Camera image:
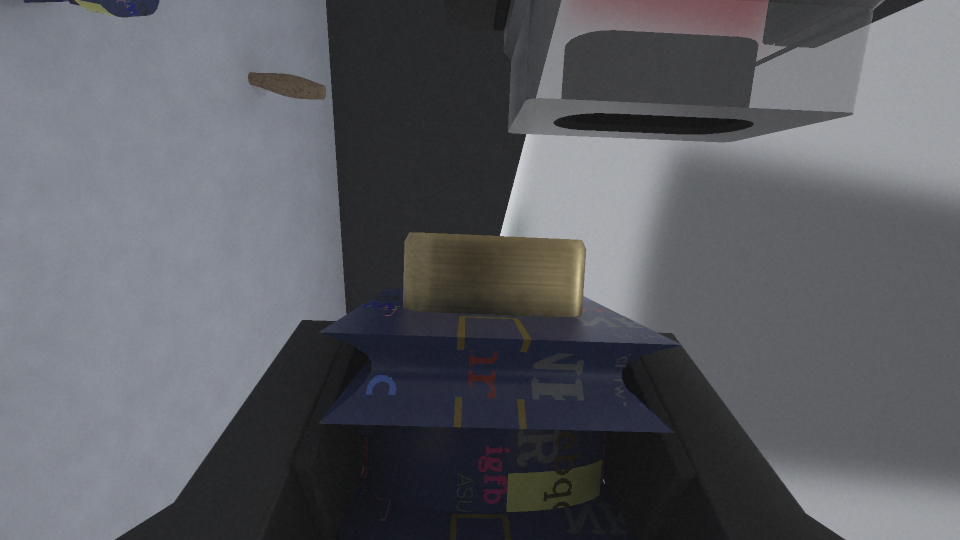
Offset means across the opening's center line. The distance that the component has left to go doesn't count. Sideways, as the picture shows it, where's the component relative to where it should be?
Too far left
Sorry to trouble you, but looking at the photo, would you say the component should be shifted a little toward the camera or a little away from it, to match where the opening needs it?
away
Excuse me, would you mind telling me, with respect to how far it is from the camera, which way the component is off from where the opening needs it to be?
Too near the camera
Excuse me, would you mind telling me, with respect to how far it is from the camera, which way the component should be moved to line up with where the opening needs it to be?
Farther from the camera
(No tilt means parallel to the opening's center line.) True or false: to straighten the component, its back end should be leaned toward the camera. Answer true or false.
false
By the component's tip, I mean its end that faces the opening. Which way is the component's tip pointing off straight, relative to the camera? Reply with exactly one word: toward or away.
away
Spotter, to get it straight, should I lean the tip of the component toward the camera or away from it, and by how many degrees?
Toward the camera, 6°
